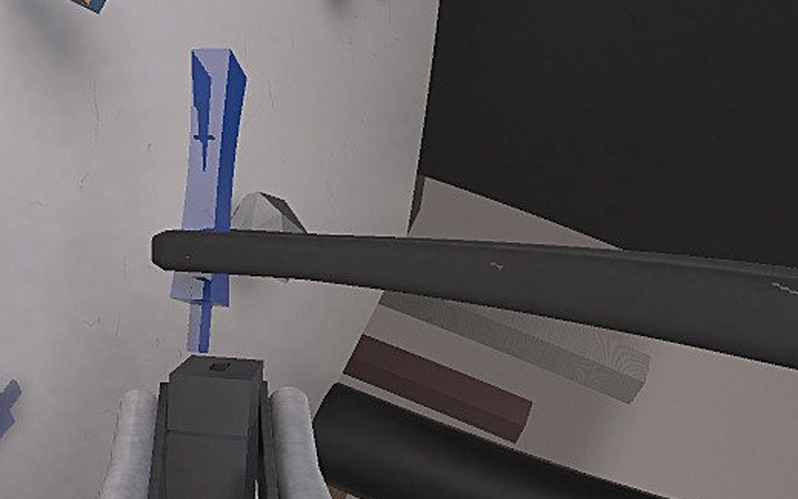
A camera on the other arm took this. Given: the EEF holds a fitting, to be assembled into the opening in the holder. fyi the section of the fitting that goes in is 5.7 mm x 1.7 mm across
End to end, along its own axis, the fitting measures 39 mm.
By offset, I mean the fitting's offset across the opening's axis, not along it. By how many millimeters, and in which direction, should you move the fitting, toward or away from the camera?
6.8 mm away from the camera
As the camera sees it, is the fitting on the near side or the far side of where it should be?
the near side
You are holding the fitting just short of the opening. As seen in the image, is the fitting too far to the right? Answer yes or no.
No
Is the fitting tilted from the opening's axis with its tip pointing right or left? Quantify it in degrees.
Left, 2°
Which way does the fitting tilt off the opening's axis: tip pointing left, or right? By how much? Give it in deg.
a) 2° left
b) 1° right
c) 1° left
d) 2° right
a
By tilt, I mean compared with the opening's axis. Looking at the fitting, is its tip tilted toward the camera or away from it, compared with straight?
toward
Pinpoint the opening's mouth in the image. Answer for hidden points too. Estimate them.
[219, 366]
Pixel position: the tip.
[196, 352]
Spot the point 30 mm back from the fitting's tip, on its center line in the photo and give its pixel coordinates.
[215, 124]
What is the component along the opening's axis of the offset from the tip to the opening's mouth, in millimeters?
3.1 mm
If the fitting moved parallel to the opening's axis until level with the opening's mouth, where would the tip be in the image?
[195, 376]
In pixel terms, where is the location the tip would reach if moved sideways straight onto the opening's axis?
[220, 344]
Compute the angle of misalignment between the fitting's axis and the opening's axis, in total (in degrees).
11°
